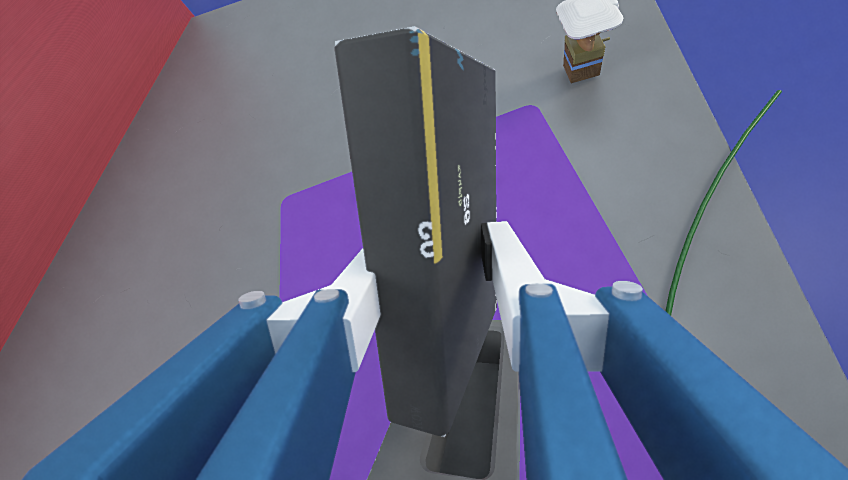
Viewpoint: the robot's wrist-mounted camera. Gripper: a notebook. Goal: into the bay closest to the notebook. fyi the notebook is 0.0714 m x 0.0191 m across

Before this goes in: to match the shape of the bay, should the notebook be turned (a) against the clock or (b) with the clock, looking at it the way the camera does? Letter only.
a
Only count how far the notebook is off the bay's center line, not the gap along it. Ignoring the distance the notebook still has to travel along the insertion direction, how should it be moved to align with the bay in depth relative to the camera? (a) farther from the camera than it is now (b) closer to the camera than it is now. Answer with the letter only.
a
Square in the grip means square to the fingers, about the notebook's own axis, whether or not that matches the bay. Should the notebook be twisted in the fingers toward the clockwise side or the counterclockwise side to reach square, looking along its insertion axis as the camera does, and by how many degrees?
the counterclockwise side, 17 degrees
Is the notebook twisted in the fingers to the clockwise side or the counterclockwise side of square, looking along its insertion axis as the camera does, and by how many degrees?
the clockwise side, 17 degrees
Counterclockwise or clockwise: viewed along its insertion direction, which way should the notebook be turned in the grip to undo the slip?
It should be turned counterclockwise in the grip.
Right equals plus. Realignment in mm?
5.4 mm
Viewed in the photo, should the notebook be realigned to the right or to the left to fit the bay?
Right
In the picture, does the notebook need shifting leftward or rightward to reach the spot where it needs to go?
It needs shifting rightward.
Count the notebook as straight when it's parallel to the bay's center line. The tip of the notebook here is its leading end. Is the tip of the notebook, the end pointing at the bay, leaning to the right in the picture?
No
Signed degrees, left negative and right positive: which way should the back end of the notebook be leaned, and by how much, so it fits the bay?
-3°
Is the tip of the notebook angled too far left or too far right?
Too far left
